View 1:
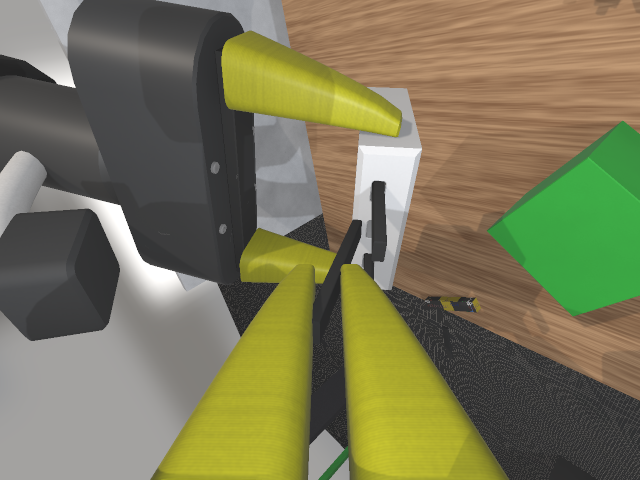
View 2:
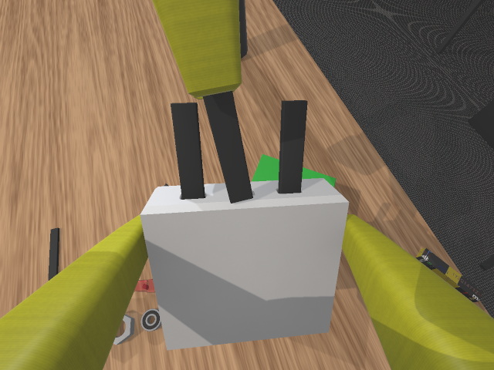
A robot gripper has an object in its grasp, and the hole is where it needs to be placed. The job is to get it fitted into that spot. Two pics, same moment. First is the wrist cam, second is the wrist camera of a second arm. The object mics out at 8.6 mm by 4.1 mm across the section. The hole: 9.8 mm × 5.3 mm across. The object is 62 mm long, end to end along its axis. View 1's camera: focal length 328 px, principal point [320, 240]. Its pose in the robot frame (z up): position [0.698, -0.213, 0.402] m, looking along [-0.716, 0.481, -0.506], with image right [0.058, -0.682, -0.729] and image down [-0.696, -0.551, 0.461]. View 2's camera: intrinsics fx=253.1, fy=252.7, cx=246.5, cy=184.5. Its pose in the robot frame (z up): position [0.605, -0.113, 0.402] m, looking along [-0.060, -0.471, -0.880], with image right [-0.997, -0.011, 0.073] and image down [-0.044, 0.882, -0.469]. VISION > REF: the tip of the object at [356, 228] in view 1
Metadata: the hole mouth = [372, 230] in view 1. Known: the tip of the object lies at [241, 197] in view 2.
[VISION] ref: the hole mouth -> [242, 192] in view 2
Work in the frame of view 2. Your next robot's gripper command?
Swing the object's rear end 9° right and 11° to the far side, pivoting on its tip. Roll it 3° clockwise, as seen from its rear end. Shift the object 0.5 mm right and 7.0 mm to the far side. Then guide it straight in.
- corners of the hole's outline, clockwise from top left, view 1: [367, 220], [380, 221], [377, 239], [365, 238]
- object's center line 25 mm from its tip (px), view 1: [343, 259]
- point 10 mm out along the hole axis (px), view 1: [372, 245]
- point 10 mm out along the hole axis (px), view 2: [241, 169]
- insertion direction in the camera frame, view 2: [0.01, 0.92, 0.38]
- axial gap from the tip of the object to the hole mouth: 1.2 mm
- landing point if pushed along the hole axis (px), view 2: [241, 200]
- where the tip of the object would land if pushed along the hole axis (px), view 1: [356, 226]
